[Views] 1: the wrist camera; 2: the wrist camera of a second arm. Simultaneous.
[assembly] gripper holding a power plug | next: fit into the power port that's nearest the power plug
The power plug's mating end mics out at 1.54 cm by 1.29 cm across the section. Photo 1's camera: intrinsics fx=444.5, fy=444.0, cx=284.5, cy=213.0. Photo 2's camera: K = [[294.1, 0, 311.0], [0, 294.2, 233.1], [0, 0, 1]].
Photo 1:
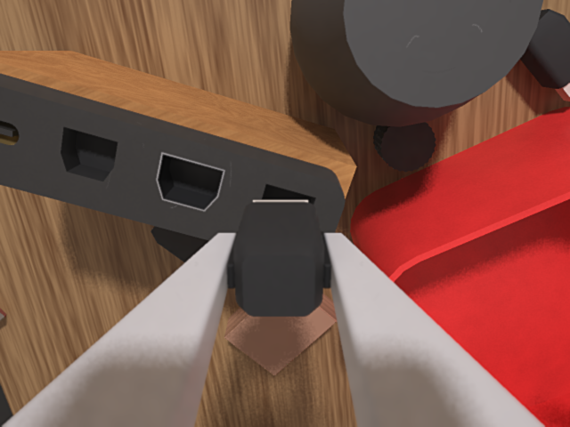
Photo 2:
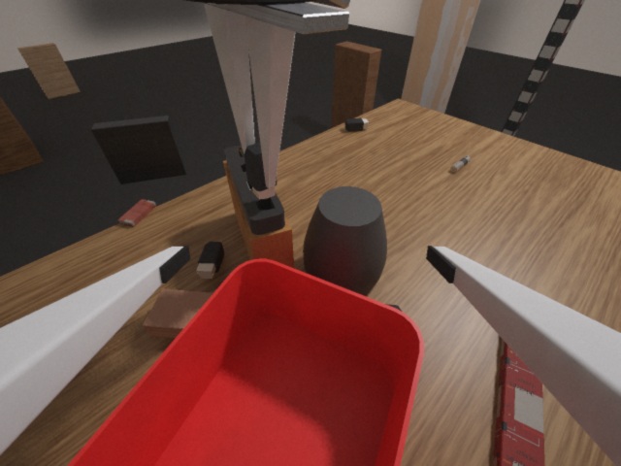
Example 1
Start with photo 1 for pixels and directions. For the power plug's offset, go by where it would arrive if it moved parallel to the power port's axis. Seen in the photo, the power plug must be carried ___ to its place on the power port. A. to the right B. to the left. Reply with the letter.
A
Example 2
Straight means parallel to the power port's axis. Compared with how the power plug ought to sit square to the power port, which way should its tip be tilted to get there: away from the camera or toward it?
Toward it
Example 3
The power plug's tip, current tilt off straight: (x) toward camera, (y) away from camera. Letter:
y
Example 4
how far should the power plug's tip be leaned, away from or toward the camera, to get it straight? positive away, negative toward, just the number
-2°
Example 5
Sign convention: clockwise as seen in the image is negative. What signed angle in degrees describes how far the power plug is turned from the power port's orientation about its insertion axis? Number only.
16
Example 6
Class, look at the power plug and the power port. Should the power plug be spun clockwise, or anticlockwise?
clockwise
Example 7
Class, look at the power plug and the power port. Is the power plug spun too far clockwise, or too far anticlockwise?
anticlockwise
